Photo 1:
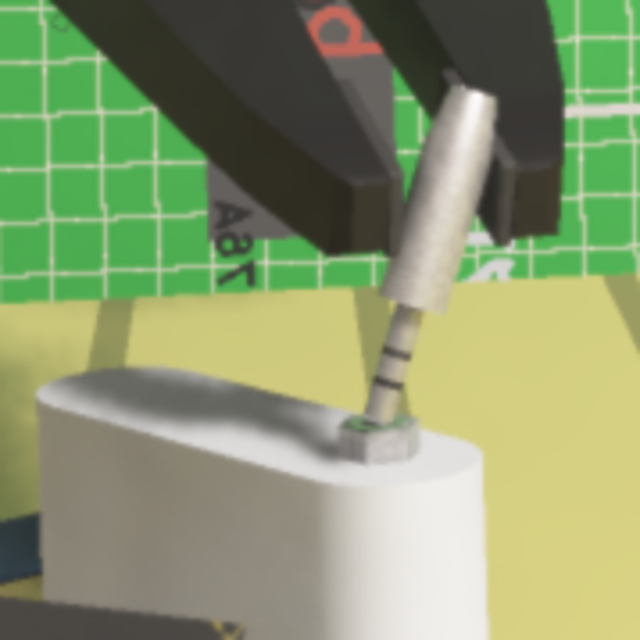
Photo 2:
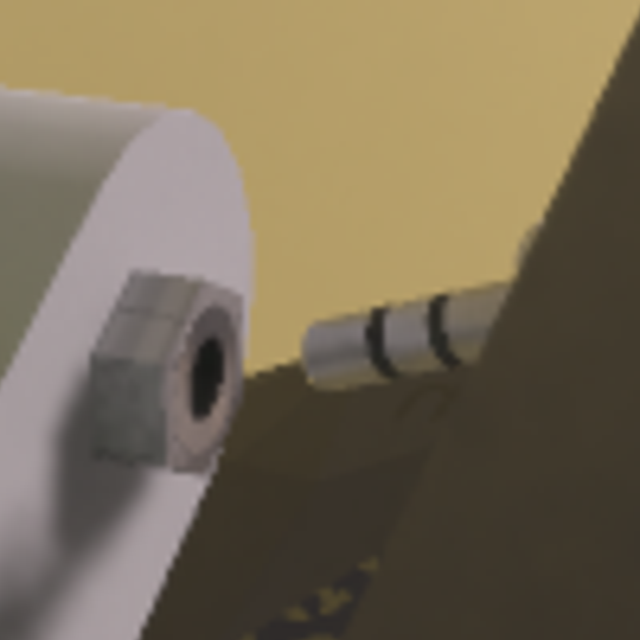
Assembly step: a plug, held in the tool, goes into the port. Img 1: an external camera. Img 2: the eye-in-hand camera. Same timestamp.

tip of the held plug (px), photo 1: [376, 421]
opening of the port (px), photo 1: [378, 422]
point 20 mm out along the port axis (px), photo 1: [372, 253]
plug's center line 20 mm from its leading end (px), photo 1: [426, 253]
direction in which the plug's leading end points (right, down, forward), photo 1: [-0.29, 0.95, -0.10]
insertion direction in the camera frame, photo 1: [0.03, 1.00, 0.04]
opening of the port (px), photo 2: [205, 378]
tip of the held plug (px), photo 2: [314, 358]
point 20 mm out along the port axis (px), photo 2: [601, 435]
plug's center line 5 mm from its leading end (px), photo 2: [399, 340]
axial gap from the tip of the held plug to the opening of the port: 2.2 mm
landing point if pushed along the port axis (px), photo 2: [273, 352]
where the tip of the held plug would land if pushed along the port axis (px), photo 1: [377, 440]
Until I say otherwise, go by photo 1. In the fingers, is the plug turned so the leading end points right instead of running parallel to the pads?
no
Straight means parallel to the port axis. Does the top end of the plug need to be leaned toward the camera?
Yes
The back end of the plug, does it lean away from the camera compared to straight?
Yes
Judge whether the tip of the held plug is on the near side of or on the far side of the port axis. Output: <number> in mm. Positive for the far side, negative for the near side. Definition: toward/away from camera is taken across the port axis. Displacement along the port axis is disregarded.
-7.9
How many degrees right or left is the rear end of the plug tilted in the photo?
19° right.
